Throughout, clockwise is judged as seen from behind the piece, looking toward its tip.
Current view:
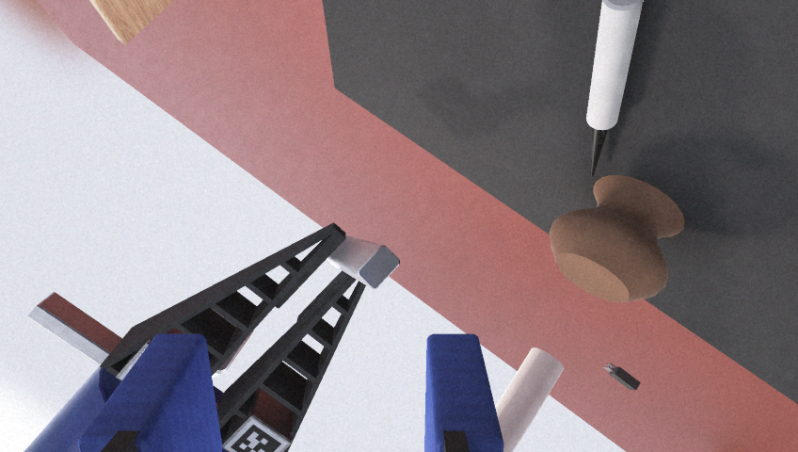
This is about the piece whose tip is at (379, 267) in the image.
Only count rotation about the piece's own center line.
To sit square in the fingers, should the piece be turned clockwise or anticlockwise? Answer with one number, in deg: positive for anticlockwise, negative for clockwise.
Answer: -4
